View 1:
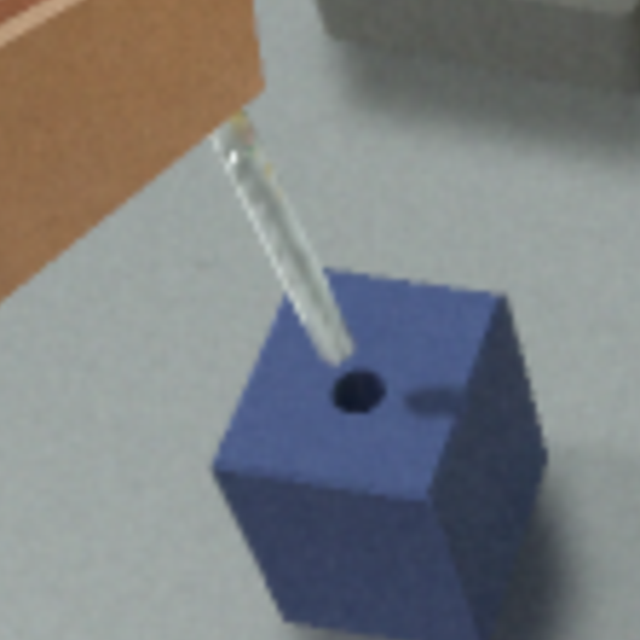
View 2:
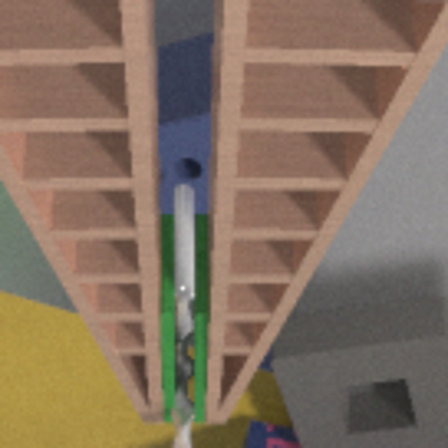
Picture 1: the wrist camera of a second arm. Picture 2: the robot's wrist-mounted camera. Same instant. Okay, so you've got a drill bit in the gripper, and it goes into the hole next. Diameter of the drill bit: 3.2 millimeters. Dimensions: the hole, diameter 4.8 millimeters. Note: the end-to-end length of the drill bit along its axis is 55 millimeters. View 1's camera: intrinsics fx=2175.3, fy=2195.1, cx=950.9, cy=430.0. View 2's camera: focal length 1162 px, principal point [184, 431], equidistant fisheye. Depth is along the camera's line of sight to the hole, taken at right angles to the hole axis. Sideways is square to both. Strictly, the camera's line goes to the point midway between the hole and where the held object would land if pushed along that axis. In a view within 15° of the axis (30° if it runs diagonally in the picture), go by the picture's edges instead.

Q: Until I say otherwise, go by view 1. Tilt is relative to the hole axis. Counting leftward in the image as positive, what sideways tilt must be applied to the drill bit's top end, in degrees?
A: -4°

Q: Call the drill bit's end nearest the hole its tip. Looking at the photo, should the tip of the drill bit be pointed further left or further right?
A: It should be pointed further left.

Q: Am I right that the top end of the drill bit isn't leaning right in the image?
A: Yes

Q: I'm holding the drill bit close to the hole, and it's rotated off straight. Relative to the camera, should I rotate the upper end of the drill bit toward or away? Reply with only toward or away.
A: toward

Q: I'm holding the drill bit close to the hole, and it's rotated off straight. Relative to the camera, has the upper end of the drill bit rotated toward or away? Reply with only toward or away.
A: away
